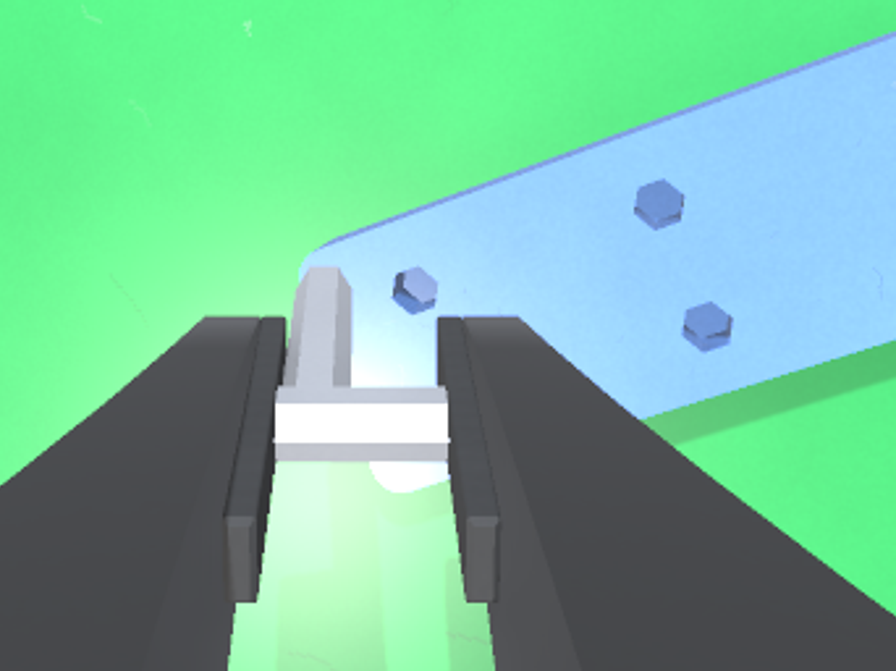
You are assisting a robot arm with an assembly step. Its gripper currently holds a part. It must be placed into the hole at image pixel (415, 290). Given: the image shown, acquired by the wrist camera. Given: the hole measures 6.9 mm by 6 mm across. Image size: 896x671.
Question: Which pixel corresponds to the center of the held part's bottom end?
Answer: (324, 289)

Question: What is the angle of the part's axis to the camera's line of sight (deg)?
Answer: 21°

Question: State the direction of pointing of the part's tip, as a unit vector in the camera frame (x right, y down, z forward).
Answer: [0.00, -0.22, 0.98]

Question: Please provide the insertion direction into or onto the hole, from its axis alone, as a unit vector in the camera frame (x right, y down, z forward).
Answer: [0.23, -0.07, 0.97]

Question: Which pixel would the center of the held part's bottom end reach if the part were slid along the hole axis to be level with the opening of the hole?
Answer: (378, 244)

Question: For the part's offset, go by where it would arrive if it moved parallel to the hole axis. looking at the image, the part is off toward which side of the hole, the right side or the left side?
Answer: the left side

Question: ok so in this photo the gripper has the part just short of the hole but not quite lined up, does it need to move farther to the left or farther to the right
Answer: farther to the right

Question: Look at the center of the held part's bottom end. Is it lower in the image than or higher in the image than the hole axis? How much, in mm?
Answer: Higher, 6.1 mm

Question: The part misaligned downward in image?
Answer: No

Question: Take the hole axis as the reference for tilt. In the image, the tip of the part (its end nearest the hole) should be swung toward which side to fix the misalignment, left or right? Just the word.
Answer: right

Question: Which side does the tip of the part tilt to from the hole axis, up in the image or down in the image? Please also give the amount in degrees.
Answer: Up, 9°

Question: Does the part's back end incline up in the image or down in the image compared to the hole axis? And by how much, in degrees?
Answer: Down, 9°

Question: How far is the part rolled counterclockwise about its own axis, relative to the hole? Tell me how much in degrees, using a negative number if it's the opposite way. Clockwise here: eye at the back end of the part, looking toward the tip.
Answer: -23

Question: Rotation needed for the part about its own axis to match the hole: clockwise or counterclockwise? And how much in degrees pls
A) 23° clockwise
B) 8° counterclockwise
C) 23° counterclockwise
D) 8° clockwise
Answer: C
